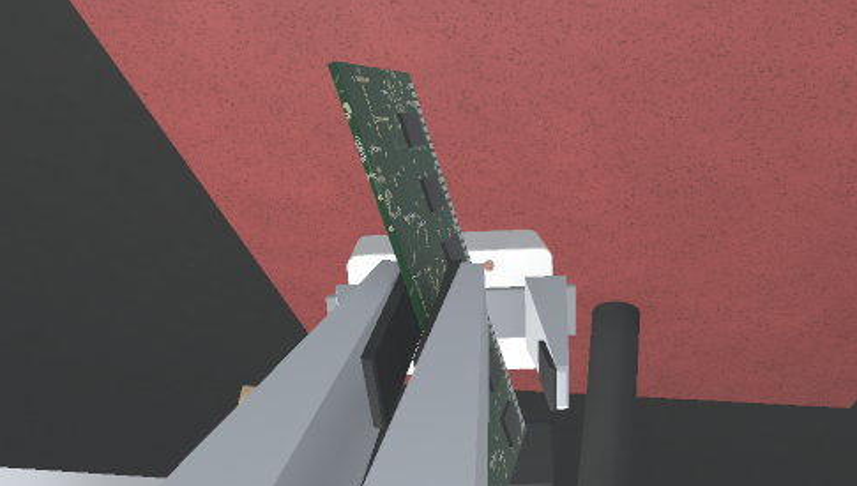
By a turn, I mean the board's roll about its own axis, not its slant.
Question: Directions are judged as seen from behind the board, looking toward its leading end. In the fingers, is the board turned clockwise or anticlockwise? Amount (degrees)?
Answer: 18° anticlockwise
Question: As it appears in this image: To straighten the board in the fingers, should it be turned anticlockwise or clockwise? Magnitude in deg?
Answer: 18° clockwise
